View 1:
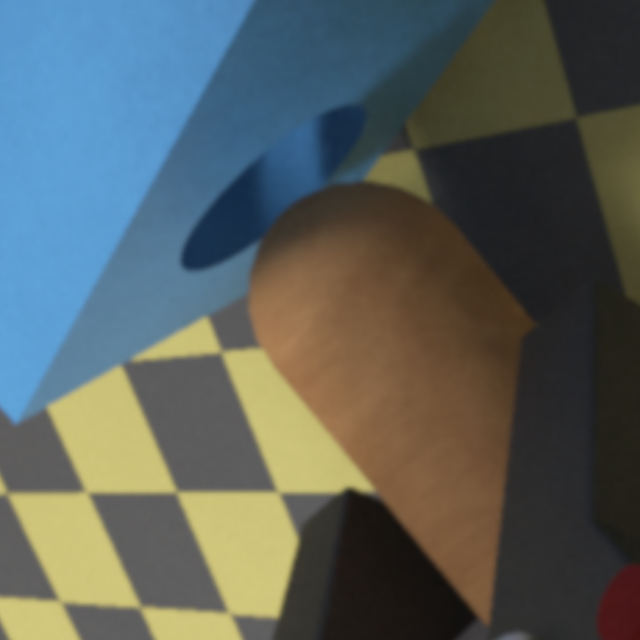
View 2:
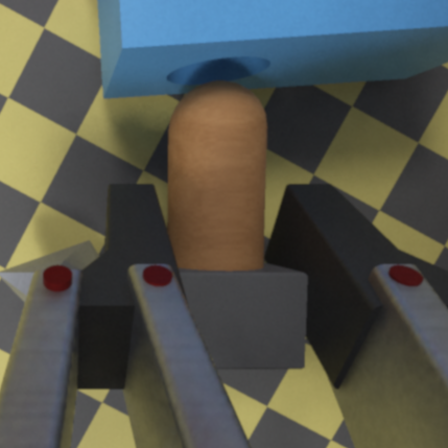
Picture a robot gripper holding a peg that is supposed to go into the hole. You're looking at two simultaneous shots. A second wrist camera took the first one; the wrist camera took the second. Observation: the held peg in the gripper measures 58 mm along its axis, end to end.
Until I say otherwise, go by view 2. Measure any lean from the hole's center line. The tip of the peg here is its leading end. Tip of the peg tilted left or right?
Right

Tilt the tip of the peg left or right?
Left

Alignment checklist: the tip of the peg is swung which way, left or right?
right
